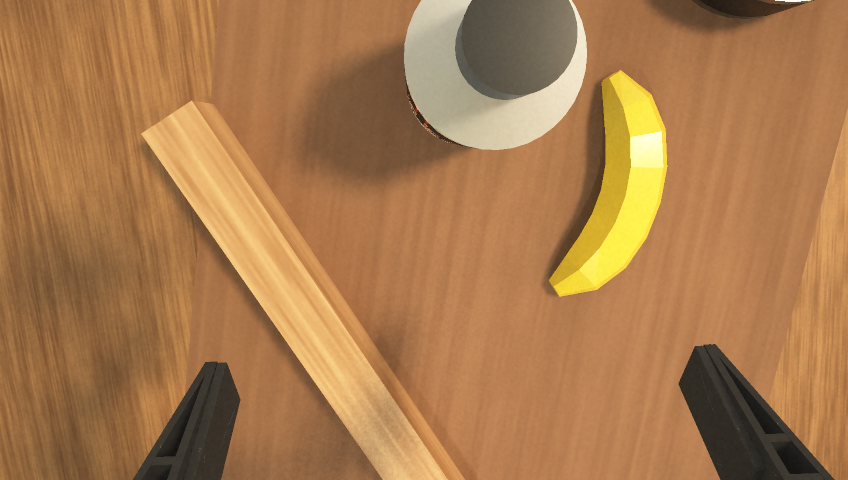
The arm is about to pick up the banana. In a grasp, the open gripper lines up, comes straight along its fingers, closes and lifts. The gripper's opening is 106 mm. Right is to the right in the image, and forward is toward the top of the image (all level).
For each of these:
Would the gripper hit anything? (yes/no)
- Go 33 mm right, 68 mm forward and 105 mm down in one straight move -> no
